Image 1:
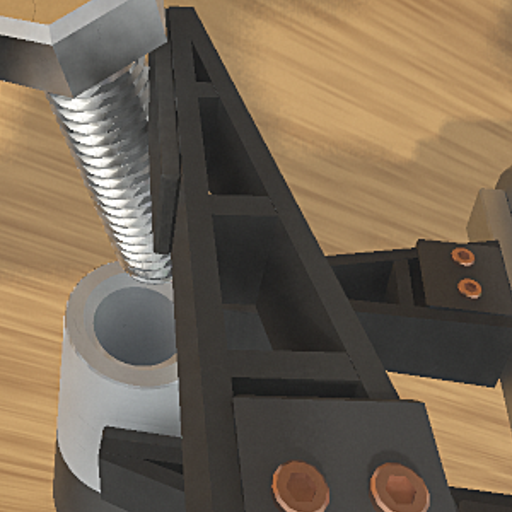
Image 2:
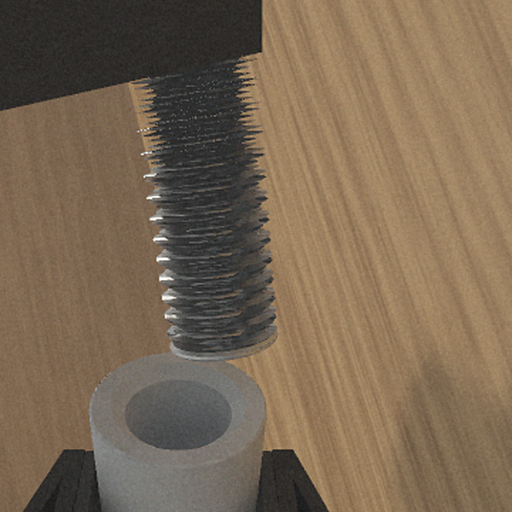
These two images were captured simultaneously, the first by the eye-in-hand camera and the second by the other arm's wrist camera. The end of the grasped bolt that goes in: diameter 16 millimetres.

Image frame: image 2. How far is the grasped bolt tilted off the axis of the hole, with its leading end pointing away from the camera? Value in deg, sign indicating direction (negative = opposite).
-18

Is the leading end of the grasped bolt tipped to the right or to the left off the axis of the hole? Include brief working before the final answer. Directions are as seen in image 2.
Leading end at [223, 344]
30 mm back along its center line: [197, 107]
If it were straight, that would be at [235, 120]
The difference has a component of 36.5 px to the left
At about 8.56 px/mm, that's 36.5 / 8.56 = 4.3 mm
Its tail end leans asin(4.3 / 30) = 8° that way, so its leading end points to the right
Answer: Right

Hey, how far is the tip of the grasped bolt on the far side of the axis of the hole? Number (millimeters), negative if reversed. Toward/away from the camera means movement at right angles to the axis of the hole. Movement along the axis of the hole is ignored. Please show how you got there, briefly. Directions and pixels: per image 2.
Image 2: leading end at [223, 344], hole at [178, 403]
Image 1: leading end at [160, 248], hole at [140, 318]
Let g be the gap along the axis, d the offset away from image 2's camera, and s the offset to the right in image 2
s ≈ 6.6 mm
In image 2 it looks 8.4 mm out along the axis: 0.76 g + 0.64 d - 0.03 s = 8.4
In image 1 it looks 1.6 mm across the axis (right is positive): -1.0 d + 0.01 s = 1.6
Solving: g = 12.6 mm, d = -1.5 mm
Answer: -1.5
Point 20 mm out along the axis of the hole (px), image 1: [151, 248]
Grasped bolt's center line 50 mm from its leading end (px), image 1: [86, 52]
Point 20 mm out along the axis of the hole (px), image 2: [177, 290]
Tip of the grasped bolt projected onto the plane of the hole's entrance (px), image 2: [220, 410]
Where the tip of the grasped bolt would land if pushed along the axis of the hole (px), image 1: [152, 291]

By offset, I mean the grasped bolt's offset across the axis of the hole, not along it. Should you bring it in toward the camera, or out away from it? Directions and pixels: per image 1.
In toward the camera
